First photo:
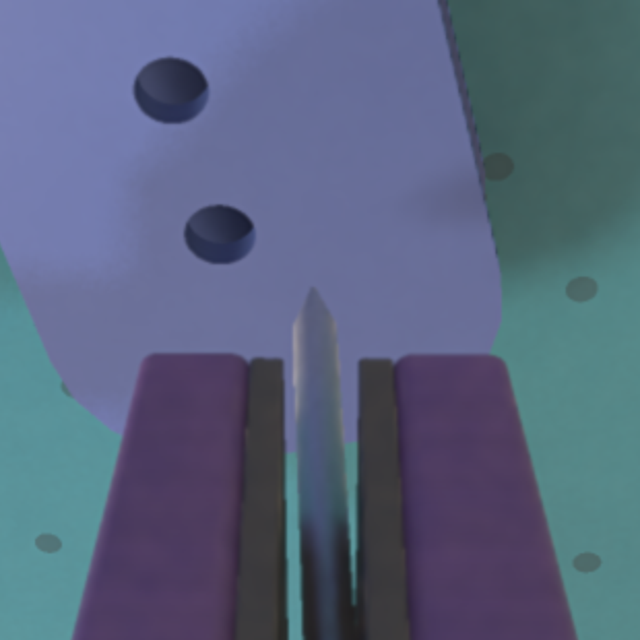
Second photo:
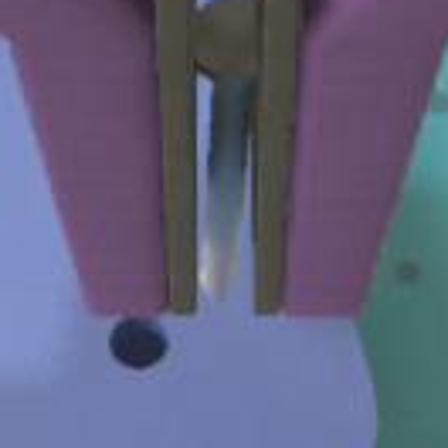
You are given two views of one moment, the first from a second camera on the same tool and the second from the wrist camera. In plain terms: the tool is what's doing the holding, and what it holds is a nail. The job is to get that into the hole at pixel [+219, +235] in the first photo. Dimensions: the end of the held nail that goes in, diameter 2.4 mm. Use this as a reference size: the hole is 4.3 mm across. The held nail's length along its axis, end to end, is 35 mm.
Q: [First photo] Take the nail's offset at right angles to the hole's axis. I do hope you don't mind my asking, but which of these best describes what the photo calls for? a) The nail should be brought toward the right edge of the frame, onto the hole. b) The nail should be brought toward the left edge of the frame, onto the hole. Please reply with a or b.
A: b

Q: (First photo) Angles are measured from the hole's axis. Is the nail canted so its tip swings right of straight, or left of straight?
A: Left

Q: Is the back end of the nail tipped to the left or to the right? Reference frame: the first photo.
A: right

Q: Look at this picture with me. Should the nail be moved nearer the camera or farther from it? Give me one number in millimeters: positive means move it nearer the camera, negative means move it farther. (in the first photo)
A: -1 mm

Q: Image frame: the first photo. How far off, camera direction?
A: 1 mm too close to the camera.

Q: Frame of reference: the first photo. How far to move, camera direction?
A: 1 mm away from the camera.
